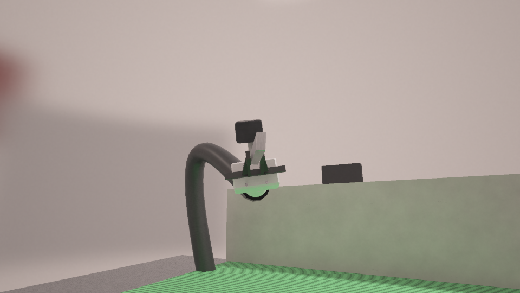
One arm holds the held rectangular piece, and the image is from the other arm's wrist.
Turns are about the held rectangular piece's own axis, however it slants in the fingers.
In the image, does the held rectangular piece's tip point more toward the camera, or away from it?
Toward
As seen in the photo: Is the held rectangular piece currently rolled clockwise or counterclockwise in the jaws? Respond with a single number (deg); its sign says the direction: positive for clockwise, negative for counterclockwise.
+10.7
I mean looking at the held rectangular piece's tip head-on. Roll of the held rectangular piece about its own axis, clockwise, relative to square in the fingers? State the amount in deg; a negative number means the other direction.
+10.7
